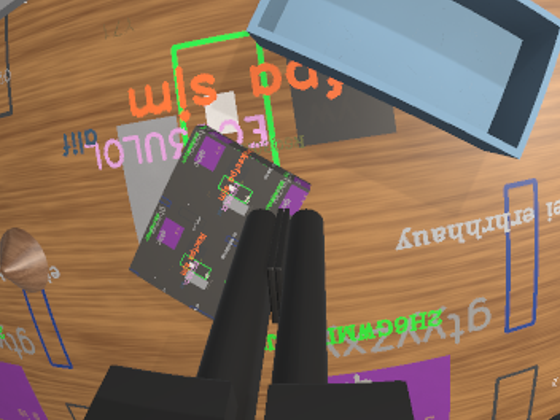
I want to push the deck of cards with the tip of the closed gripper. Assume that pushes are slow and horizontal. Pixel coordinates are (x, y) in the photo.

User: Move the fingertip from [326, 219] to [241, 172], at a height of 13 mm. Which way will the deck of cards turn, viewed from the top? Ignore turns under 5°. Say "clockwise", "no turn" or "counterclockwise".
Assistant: counterclockwise
